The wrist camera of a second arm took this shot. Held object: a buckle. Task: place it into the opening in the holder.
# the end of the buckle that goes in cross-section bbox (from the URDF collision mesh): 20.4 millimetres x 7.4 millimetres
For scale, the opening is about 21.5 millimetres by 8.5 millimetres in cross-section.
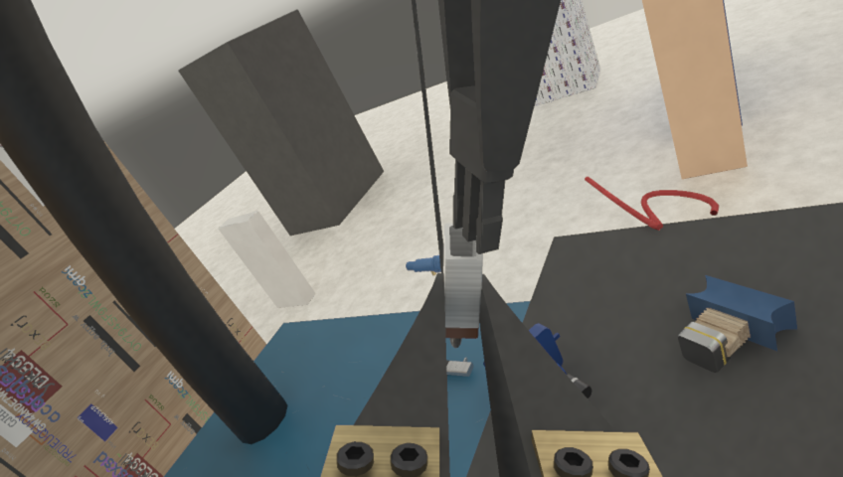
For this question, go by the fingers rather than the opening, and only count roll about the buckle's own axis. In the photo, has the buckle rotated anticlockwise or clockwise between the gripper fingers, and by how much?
It has rotated 11.4° anticlockwise between the fingers.

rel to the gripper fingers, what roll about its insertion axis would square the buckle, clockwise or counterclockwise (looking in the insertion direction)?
clockwise

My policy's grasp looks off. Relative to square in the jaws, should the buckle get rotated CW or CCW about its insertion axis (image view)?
CW

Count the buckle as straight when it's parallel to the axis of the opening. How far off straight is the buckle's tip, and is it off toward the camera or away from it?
4.8°, away from the camera

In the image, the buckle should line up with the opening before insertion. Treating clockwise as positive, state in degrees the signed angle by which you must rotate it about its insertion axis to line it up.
+25.2°

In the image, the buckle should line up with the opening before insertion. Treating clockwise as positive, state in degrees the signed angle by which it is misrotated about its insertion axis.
-25.2°

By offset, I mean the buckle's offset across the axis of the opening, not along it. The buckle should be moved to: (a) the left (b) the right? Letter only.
a

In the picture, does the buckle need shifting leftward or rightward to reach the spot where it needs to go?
It needs shifting leftward.

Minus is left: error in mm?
4.0 mm
